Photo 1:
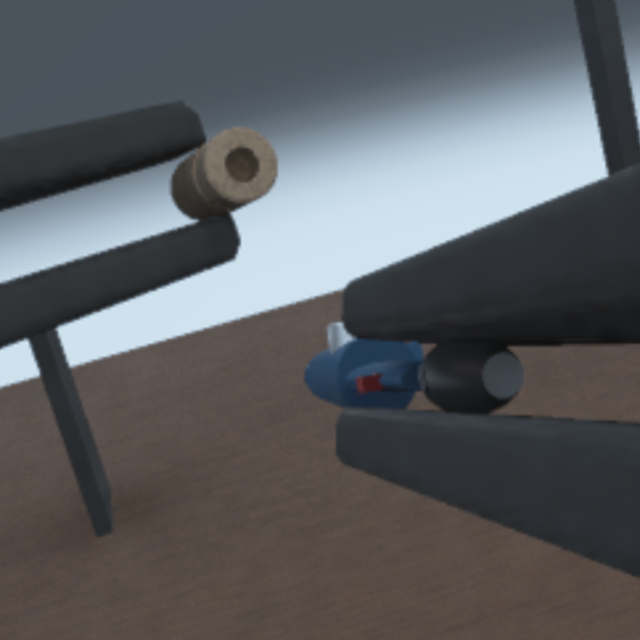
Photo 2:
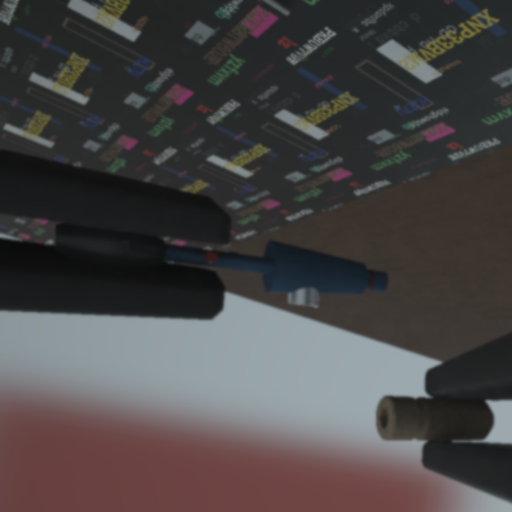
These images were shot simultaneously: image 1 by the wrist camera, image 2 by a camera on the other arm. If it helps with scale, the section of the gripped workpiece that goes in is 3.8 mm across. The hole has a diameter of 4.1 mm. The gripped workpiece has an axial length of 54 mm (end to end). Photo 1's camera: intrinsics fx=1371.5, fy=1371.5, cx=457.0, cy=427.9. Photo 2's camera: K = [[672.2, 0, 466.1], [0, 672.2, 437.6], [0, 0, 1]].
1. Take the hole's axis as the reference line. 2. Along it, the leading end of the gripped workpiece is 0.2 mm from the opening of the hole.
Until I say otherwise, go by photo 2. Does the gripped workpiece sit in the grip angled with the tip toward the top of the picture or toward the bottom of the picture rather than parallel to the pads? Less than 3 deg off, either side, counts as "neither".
neither
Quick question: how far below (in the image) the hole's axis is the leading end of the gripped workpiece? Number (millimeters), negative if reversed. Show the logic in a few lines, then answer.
Tip at [384, 281], hole at [383, 417]
Gap along the axis ≈ 0.2 mm
Pushed straight in, it lands at [385, 282]
Its miss has a component of 135.7 px toward the top of the picture
Scale that way ≈ 5.22 px/mm
Offset = 135.7 / 5.22 = 26.0 mm
Final answer: -26.0
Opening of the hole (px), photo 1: [242, 164]
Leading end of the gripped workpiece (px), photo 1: [318, 375]
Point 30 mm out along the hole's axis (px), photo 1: [314, 120]
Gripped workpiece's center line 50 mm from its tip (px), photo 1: [483, 375]
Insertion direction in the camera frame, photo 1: [-0.38, -0.04, 0.93]
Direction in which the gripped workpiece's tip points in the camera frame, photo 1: [-0.38, -0.04, 0.93]
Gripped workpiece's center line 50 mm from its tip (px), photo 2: [86, 241]
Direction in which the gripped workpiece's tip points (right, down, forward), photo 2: [0.86, 0.01, 0.51]
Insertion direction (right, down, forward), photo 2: [0.86, 0.01, 0.51]
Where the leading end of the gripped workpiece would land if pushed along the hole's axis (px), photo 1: [318, 375]
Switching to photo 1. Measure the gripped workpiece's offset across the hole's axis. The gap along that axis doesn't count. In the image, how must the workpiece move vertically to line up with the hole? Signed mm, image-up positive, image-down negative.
+26.2 mm
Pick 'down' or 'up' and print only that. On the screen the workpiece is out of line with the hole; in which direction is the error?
down
